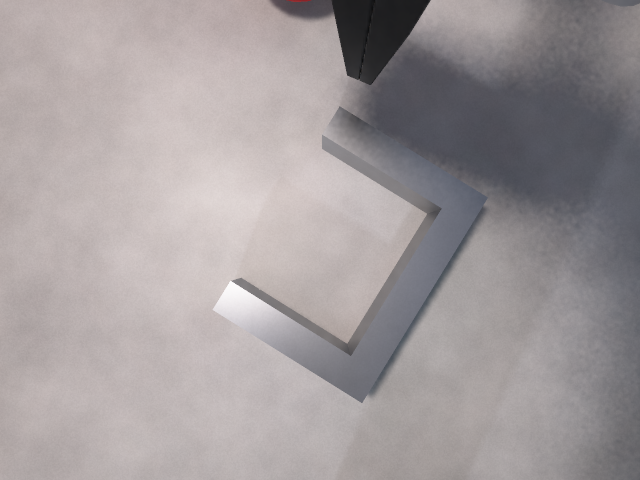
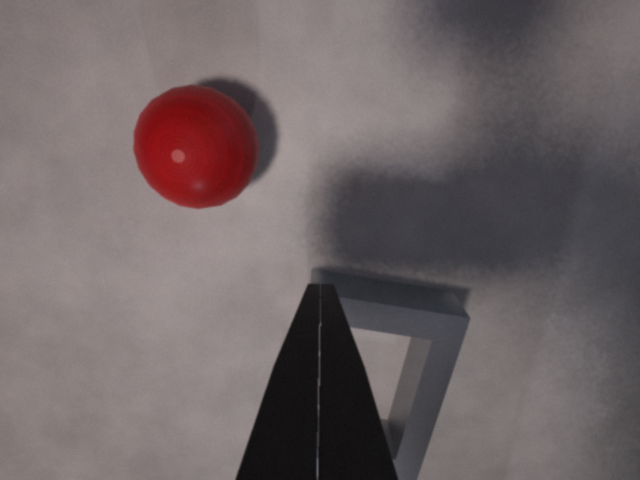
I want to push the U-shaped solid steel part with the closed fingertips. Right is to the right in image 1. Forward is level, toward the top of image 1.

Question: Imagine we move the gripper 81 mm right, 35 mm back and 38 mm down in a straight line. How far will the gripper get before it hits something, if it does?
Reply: All the way
